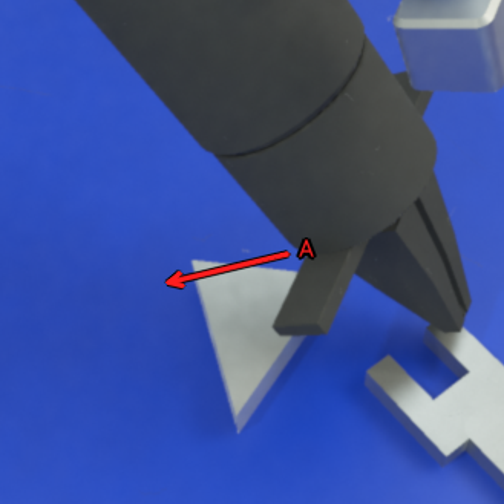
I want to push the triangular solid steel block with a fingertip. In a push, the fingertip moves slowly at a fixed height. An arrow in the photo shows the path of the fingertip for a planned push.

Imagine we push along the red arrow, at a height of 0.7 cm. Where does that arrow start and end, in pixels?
From (287, 254) to (168, 282)

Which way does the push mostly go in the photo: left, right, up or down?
left

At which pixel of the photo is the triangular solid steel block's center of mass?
(254, 324)

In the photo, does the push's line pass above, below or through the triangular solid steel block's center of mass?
Above it

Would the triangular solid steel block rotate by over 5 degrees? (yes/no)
yes
